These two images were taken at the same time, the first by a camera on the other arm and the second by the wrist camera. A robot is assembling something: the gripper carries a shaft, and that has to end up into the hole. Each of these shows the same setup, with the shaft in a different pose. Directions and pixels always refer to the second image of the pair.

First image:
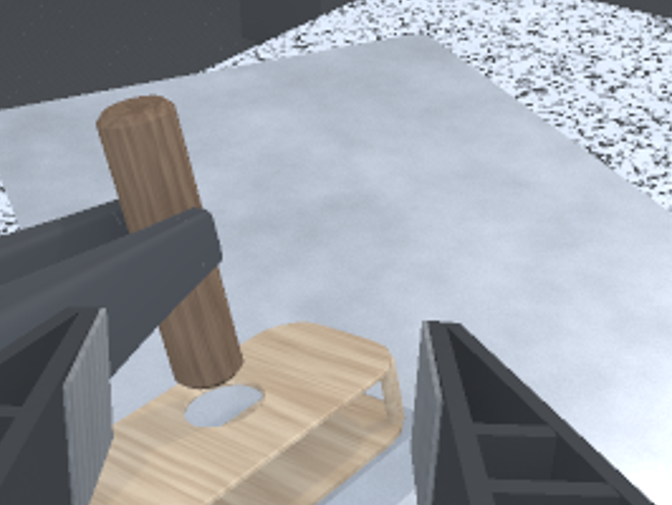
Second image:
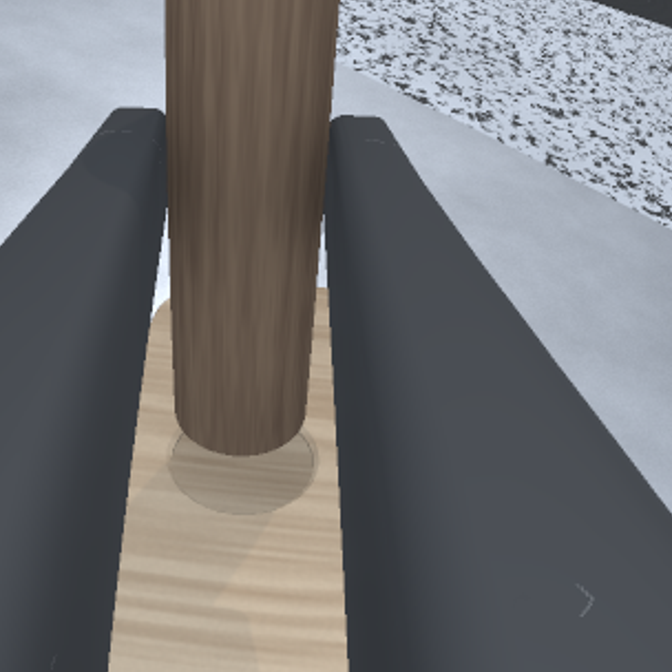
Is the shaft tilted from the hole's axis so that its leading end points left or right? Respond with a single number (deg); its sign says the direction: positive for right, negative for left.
0
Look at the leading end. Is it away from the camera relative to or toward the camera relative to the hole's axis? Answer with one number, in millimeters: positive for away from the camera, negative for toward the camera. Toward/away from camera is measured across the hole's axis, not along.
-1
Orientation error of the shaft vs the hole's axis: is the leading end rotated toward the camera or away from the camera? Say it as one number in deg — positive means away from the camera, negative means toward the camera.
1

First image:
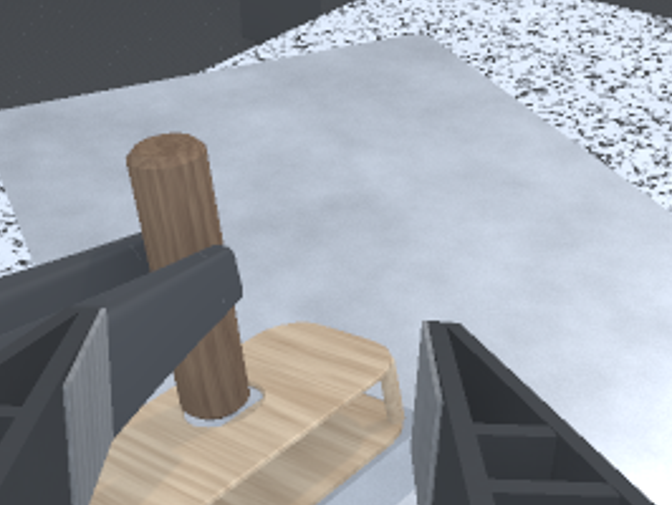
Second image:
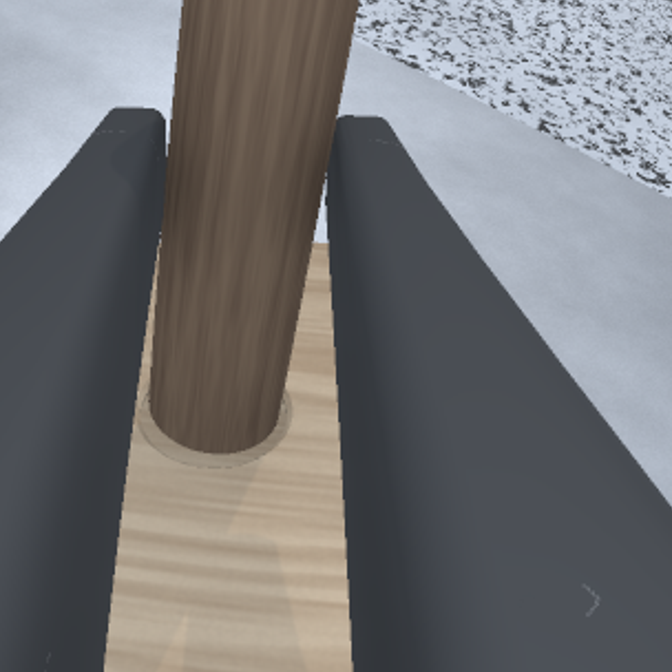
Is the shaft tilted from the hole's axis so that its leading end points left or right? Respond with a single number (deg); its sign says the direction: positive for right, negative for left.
-5
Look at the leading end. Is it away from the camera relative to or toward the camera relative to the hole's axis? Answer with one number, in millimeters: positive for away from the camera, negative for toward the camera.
-2
